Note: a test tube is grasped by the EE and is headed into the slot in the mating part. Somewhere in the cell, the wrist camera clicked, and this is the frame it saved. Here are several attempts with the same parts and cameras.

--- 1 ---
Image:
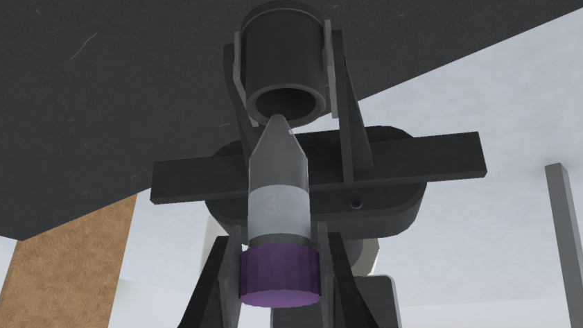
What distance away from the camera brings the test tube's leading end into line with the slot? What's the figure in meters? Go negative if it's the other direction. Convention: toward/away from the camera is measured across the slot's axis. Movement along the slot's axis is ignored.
-0.004
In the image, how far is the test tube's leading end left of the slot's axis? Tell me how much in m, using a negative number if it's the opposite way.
0.002
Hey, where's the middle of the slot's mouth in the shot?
[285, 108]
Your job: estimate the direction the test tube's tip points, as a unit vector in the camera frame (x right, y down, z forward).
[-0.02, -0.90, 0.44]

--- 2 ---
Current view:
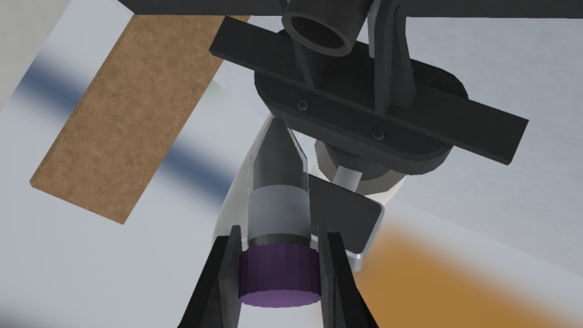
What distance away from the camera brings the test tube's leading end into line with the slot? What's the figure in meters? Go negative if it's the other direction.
0.000
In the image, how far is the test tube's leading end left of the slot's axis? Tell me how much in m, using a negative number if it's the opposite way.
0.000
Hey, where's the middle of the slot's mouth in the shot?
[315, 36]
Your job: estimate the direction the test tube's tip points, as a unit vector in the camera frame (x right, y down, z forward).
[-0.02, -0.90, 0.44]

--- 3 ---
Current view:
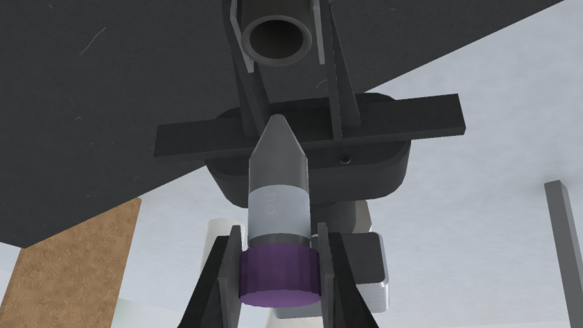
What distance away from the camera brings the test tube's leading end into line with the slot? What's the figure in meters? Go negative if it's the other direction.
0.000
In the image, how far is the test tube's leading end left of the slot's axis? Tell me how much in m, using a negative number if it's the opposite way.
0.000
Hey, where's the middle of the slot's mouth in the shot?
[276, 43]
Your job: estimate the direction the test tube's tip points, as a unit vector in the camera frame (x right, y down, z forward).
[-0.02, -0.90, 0.44]

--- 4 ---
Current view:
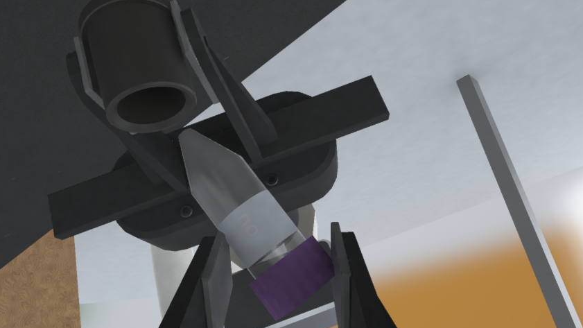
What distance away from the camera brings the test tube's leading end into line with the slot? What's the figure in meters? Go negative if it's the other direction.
-0.005
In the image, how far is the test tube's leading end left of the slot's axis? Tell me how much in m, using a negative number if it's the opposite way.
-0.005
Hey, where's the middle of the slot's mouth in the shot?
[153, 110]
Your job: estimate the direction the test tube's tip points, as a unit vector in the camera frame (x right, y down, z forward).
[-0.61, -0.78, 0.14]

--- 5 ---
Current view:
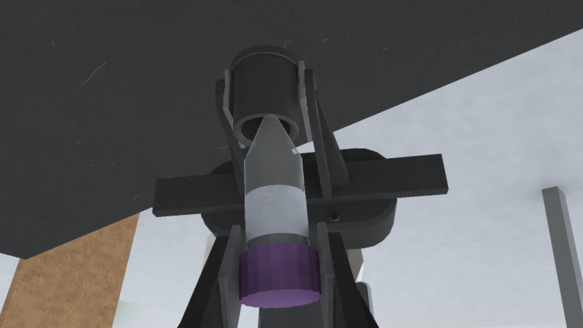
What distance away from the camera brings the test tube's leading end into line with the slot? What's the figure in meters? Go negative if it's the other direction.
0.020
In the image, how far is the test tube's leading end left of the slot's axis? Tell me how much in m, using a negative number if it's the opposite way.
-0.001
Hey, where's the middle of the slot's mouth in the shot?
[265, 133]
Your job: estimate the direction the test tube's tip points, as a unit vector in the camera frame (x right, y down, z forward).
[-0.06, -0.90, 0.44]

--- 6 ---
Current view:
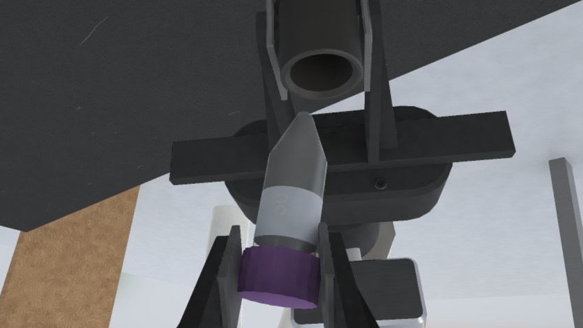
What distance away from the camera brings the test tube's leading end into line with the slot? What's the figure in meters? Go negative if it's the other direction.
-0.007
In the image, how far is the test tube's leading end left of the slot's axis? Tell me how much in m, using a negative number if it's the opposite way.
0.005
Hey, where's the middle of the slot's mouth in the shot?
[321, 77]
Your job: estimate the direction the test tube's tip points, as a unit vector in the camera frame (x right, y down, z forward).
[0.15, -0.91, 0.38]
